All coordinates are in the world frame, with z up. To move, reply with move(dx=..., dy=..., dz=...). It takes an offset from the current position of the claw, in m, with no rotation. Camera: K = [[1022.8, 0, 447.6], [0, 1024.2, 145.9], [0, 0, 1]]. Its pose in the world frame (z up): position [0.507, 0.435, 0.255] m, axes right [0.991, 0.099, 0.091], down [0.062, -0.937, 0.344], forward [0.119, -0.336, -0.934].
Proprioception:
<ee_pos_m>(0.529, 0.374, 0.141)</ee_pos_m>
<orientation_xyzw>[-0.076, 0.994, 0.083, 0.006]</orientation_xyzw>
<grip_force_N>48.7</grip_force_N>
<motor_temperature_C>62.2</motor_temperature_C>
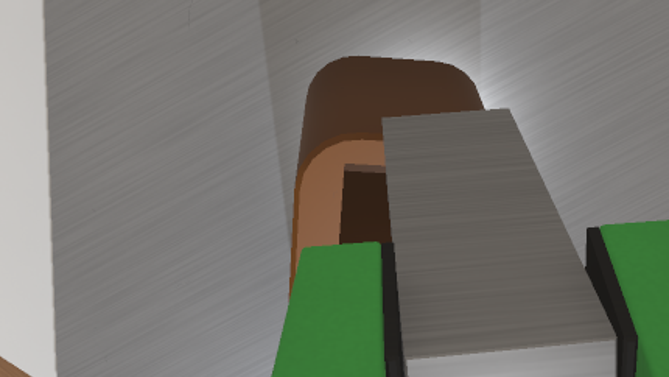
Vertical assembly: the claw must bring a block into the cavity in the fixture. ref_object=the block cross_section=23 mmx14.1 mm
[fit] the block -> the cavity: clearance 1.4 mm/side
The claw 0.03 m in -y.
move(dx=0.000, dy=-0.030, dz=0.000)
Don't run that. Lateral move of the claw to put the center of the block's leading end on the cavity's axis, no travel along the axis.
move(dx=-0.006, dy=-0.013, dz=0.000)
